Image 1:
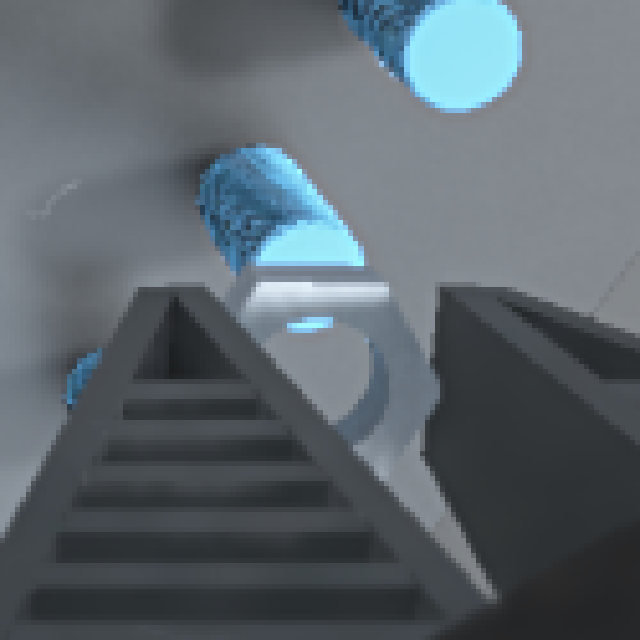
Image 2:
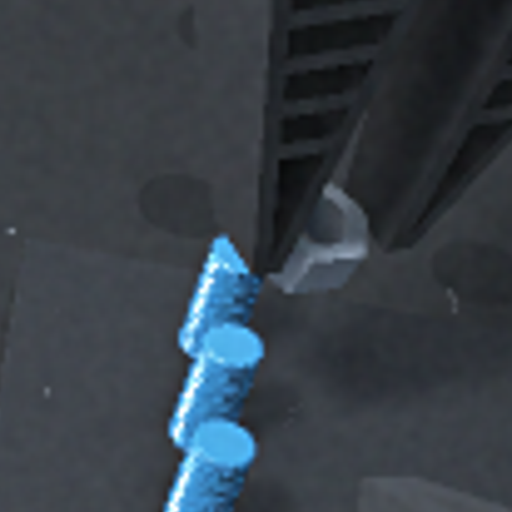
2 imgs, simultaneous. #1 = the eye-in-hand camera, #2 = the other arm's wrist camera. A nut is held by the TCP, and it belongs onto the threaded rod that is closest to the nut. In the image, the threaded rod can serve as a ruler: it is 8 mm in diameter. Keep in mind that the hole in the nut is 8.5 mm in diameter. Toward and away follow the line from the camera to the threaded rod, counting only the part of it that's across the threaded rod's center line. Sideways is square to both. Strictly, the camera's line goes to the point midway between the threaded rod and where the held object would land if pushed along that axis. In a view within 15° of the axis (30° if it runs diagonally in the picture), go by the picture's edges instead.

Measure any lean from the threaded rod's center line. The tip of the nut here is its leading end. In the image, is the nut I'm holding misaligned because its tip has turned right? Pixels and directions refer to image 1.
Yes
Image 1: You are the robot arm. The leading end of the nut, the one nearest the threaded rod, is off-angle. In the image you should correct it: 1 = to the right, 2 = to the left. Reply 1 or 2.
2
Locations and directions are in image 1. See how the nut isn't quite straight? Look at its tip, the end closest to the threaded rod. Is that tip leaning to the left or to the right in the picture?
Right
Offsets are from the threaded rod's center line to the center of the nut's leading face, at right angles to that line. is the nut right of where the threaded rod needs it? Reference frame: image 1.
no
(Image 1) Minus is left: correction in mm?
3.9 mm
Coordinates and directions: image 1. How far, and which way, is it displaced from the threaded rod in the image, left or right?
3.9 mm left
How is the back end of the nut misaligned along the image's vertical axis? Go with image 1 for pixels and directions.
Tilted up
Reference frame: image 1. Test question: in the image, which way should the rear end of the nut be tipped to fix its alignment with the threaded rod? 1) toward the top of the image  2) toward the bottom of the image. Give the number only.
2
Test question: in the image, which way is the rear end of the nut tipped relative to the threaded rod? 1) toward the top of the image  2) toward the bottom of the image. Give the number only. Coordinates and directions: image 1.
1
